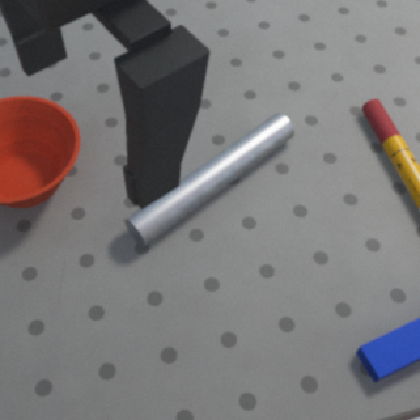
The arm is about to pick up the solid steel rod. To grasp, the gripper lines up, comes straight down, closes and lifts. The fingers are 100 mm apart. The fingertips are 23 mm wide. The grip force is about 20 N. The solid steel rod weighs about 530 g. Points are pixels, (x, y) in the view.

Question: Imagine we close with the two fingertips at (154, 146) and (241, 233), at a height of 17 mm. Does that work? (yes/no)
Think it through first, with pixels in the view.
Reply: Way in: clear.
The fingers overlap it by 7 mm from their tips.
They meet a corner or a slope.
That's too steep for friction to hold.
Answer: no
